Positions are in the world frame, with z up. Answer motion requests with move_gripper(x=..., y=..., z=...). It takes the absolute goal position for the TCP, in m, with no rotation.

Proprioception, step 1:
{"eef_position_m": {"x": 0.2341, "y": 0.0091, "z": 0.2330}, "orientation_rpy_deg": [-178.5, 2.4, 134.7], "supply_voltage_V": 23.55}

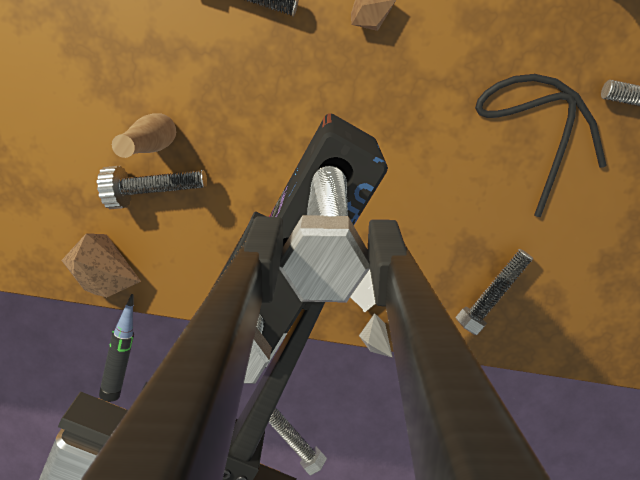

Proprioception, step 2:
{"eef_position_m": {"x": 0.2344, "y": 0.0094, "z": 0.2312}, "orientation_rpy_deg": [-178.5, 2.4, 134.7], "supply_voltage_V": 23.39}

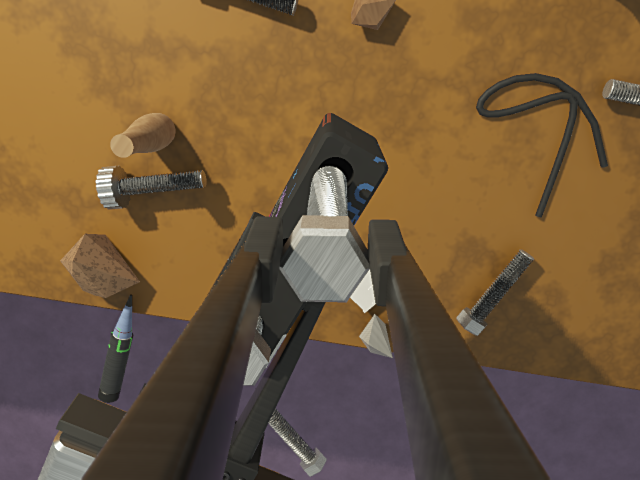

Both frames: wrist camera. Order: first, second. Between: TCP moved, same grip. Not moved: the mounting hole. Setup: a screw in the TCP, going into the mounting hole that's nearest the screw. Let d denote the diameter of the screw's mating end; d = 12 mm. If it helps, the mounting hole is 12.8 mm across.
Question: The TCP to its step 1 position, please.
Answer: move_gripper(x=0.2341, y=0.0091, z=0.2330)
